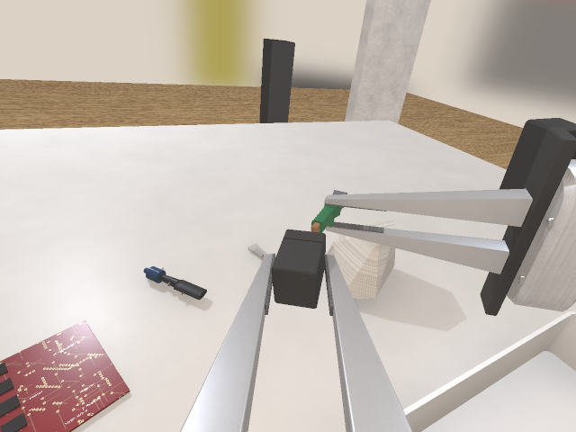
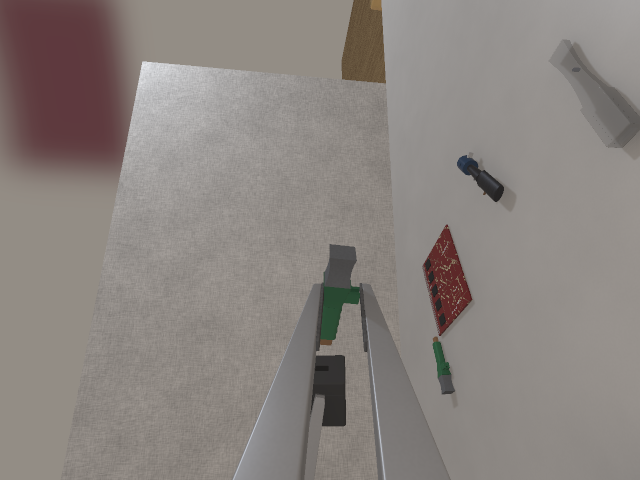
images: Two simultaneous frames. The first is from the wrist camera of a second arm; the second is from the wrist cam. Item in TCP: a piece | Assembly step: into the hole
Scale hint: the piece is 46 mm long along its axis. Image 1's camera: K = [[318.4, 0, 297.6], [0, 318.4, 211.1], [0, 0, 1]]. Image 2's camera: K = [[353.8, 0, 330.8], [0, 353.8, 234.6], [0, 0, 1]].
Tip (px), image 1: (313, 232)
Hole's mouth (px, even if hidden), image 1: (306, 248)
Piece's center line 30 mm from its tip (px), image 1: (332, 208)
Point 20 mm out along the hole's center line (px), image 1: (313, 221)
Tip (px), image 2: (324, 342)
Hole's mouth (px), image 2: (322, 368)
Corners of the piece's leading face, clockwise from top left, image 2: (318, 339), (331, 340), (331, 345), (318, 344)
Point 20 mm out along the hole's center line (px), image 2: (320, 329)
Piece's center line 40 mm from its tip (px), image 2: (340, 265)
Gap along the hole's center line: 13.9 mm
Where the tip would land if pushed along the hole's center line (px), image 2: (325, 369)
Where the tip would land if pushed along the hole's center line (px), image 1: (307, 251)
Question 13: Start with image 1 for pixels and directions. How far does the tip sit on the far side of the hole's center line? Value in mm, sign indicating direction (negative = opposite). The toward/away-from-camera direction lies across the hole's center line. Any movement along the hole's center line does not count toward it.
1.5
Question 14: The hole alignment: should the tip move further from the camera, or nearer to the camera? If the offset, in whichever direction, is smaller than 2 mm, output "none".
none
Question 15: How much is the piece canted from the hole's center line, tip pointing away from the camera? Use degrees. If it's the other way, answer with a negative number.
-7
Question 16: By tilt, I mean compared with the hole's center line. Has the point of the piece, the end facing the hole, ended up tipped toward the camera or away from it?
Toward the camera
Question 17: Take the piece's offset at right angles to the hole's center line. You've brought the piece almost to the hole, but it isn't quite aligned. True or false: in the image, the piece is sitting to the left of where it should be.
False
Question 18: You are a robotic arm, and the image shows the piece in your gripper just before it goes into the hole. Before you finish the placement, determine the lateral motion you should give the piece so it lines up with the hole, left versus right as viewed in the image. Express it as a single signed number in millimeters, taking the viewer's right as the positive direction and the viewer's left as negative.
-1.1 mm
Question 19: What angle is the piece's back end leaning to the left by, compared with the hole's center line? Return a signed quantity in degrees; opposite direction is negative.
-12
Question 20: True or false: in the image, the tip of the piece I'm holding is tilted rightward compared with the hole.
False
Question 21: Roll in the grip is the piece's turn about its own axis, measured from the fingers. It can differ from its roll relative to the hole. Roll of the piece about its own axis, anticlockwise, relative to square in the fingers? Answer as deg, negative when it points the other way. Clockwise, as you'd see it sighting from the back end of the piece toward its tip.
3
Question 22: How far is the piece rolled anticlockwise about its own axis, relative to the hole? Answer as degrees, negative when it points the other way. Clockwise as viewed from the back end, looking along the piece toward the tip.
3
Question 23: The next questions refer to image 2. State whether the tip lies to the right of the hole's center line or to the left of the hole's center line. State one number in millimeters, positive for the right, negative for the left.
1.6
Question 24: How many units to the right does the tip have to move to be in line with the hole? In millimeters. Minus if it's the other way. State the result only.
-1.6
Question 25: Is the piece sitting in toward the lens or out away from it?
in
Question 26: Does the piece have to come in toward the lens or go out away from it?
out
